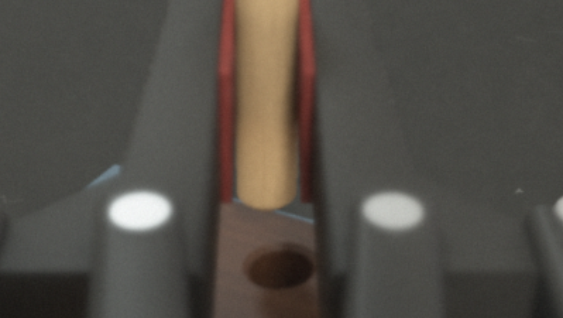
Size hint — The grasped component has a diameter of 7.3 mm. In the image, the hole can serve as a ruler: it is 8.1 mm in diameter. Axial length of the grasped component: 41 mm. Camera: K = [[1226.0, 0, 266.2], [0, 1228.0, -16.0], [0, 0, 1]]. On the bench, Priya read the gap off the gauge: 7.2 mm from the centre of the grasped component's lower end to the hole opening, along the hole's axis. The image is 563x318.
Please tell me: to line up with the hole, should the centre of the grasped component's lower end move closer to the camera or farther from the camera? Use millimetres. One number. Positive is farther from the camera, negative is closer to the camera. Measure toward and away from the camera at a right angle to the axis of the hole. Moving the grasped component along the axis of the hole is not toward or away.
-4
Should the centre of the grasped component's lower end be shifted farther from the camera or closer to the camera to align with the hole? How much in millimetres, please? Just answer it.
Closer, 4 mm
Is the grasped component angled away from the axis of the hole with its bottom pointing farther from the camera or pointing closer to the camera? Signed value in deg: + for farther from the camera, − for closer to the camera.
+1
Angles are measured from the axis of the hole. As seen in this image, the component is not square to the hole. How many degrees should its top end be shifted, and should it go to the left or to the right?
4 degrees, to the left
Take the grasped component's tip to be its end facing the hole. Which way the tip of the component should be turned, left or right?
It should be turned to the right.
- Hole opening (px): (280, 265)
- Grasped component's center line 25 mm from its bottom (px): (266, 16)
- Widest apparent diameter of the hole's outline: 65 px
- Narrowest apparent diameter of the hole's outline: 40 px
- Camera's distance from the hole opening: 15.5 cm
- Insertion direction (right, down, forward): [0.07, 0.91, 0.40]
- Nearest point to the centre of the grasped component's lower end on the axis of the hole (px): (276, 215)
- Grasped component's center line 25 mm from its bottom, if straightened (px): (250, 16)
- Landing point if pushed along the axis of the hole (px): (270, 248)
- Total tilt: 4°
